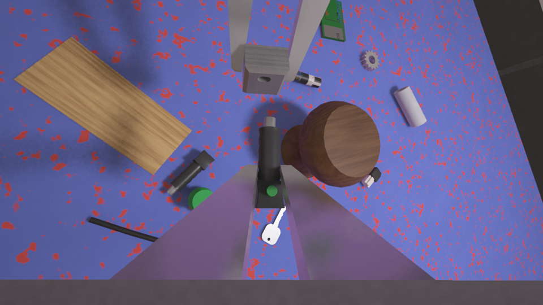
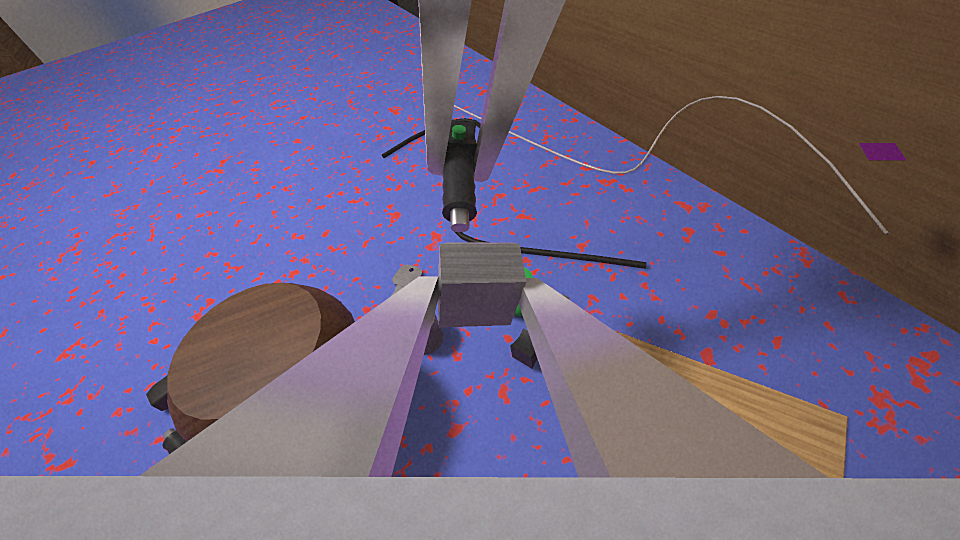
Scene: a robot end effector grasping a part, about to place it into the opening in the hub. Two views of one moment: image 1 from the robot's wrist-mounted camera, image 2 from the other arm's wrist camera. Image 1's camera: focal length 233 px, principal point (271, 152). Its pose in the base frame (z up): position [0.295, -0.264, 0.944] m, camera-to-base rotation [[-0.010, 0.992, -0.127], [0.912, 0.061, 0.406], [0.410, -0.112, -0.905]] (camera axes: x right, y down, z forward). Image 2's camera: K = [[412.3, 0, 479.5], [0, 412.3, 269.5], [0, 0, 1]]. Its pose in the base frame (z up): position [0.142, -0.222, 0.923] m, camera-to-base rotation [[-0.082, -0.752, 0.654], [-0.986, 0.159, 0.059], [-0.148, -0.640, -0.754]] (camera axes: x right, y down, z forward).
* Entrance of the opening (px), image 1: (264, 79)
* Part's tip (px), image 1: (269, 118)
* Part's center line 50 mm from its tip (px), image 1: (268, 201)
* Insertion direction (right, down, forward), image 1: [-0.03, -0.97, 0.24]
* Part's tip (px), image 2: (460, 227)
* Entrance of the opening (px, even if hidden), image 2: (479, 253)
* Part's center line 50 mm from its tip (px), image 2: (457, 141)
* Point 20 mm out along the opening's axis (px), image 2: (474, 208)
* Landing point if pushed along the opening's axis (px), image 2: (463, 271)
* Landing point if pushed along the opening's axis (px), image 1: (268, 89)
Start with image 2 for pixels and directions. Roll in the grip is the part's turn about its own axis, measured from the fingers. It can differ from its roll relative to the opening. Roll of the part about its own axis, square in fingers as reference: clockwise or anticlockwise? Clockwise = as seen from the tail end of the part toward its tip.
Clockwise
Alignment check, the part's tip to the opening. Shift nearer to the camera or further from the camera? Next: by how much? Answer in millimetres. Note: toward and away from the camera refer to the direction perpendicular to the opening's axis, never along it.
Nearer, 10 mm
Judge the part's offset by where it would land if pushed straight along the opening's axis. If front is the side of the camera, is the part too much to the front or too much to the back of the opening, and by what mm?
Too much to the back, 10 mm.
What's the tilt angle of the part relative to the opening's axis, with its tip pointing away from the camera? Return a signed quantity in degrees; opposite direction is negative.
0
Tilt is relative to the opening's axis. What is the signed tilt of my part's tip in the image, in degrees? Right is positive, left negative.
-2°
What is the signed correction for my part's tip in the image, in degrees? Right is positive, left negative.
2°
